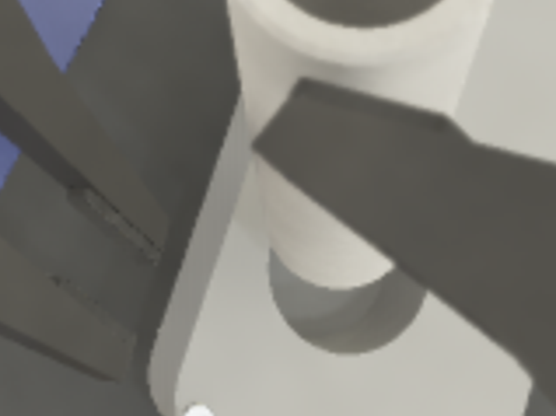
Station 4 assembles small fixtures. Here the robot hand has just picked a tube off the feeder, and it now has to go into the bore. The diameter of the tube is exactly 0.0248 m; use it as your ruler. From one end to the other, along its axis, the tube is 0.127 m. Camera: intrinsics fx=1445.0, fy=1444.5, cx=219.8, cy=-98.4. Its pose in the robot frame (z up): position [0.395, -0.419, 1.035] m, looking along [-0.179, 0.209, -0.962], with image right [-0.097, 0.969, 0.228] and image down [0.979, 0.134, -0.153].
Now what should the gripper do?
Swing the tube's back end 10° toward the bottom of the picture and 19° to the far side, pivoting on its tip. Move the tube 8.4 mm toward the bottom of the picture and 8.8 mm to the far side. Then push it straight in.

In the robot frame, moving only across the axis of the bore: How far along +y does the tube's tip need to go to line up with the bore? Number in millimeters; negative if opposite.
7.6

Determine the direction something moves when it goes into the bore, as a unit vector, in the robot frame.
[0.00, 0.00, -1.00]

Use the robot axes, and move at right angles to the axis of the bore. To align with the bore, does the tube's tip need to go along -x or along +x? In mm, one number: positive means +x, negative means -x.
9.5

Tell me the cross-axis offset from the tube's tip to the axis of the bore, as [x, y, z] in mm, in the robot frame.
[9.5, 7.6, 0.0]
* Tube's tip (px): (338, 211)
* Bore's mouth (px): (350, 266)
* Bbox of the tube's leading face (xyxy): [264, 138, 413, 288]
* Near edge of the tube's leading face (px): (264, 199)
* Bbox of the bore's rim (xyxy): [268, 179, 430, 354]
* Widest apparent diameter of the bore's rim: 175 px
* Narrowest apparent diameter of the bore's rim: 161 px
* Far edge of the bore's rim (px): (428, 284)
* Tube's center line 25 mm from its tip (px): (341, 179)
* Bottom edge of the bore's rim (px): (332, 353)
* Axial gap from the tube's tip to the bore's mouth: 14.3 mm
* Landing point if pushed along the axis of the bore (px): (313, 207)
